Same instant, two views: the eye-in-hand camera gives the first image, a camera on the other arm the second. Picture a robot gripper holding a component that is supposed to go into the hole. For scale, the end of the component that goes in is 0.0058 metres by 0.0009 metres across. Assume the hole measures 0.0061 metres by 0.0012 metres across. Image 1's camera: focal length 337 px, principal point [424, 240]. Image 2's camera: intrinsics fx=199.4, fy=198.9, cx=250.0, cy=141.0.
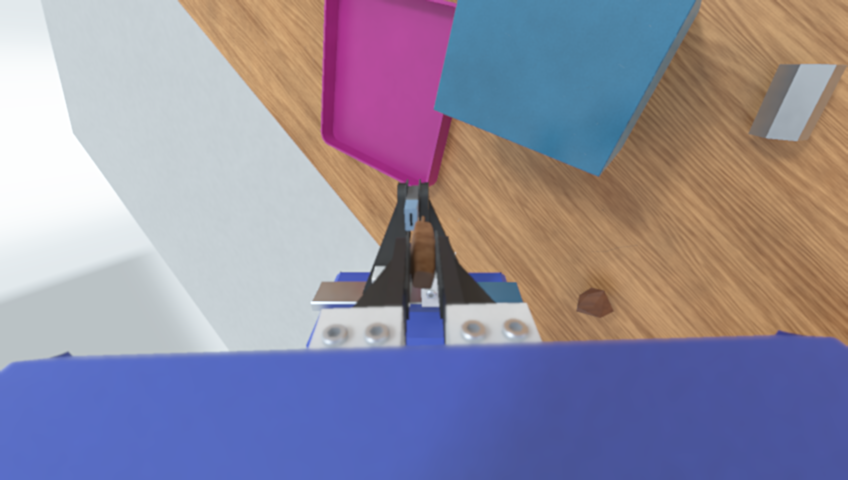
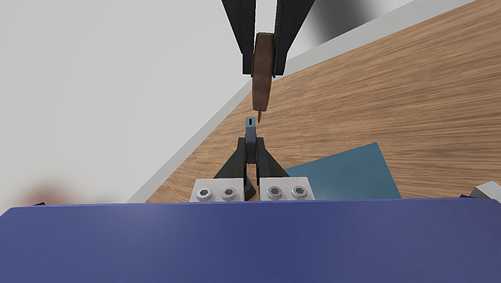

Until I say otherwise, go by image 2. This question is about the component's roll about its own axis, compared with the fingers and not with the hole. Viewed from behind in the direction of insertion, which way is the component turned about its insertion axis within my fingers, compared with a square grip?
Clockwise
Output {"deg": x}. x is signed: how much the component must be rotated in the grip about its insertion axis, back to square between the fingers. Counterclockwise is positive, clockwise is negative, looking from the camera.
{"deg": 13}
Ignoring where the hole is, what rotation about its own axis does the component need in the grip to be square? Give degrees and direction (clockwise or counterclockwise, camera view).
13° counterclockwise
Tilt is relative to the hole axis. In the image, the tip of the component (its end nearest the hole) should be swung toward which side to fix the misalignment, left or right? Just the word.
right
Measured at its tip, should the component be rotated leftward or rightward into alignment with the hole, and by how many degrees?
Rightward, 3°
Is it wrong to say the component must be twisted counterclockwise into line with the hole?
No
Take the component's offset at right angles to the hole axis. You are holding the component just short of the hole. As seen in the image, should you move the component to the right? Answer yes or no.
No
